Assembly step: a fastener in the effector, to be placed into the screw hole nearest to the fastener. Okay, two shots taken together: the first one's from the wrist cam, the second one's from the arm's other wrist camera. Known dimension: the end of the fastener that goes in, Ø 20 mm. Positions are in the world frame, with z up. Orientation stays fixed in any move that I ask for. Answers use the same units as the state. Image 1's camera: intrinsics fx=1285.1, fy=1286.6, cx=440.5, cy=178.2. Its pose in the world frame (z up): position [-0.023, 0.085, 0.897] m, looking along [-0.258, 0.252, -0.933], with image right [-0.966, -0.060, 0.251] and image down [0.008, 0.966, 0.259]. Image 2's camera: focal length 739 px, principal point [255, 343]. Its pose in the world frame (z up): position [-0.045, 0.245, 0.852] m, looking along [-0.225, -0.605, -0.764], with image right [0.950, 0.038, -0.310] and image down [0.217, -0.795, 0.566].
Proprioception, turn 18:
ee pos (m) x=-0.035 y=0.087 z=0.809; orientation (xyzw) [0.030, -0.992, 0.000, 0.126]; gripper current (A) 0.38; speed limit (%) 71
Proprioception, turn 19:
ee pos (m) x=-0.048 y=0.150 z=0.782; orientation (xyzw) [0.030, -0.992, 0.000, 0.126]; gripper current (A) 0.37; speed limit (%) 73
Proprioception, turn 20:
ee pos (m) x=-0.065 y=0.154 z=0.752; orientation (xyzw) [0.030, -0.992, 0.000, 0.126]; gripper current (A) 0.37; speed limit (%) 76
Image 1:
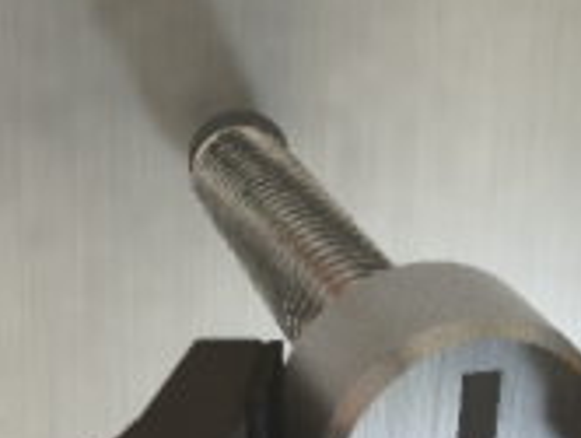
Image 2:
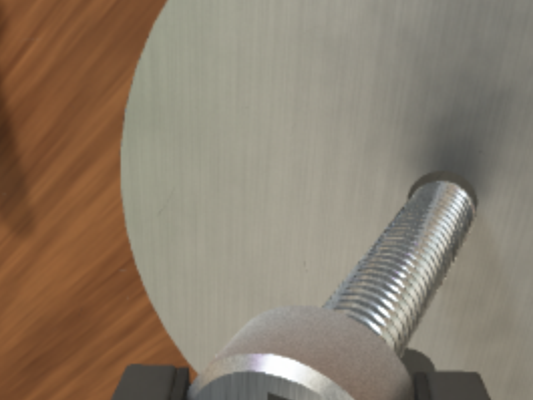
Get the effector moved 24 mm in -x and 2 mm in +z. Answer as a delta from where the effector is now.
x=-0.024 y=0.000 z=0.002
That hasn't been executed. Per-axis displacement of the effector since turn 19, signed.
x=-0.017 y=0.004 z=-0.030
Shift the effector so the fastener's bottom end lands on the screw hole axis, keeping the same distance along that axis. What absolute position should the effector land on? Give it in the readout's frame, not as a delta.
x=-0.066 y=0.153 z=0.752
